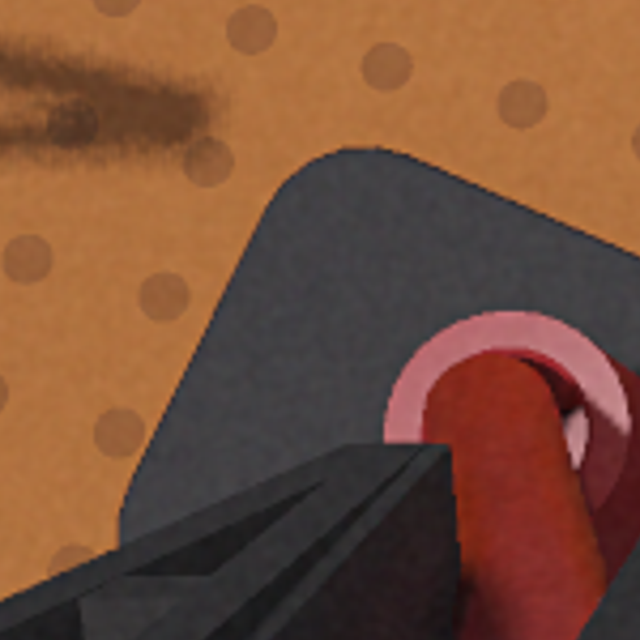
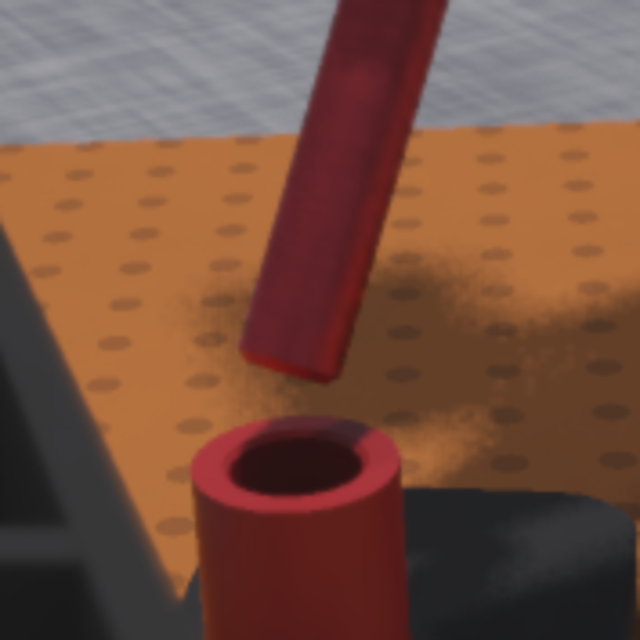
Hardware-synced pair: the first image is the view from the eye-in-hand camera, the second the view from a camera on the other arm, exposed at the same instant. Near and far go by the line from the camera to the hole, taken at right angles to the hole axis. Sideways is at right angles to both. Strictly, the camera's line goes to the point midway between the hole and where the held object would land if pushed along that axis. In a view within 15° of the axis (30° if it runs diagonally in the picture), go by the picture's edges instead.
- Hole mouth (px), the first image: (506, 431)
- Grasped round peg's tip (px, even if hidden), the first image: (489, 412)
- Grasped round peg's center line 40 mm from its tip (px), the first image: (528, 585)
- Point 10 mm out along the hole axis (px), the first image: (471, 411)
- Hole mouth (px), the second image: (295, 462)
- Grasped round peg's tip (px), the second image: (285, 373)
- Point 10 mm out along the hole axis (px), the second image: (288, 363)
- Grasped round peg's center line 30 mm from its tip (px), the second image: (377, 56)
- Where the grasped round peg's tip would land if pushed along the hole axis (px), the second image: (291, 457)
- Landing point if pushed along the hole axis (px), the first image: (519, 429)
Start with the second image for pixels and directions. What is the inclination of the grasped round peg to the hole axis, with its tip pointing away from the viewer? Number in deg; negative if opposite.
-24
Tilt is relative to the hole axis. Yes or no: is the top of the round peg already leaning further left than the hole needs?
no
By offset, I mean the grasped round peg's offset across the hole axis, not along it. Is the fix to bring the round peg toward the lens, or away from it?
Toward the lens, 1 mm.
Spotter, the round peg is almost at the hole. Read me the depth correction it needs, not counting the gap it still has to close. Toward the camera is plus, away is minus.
+1 mm
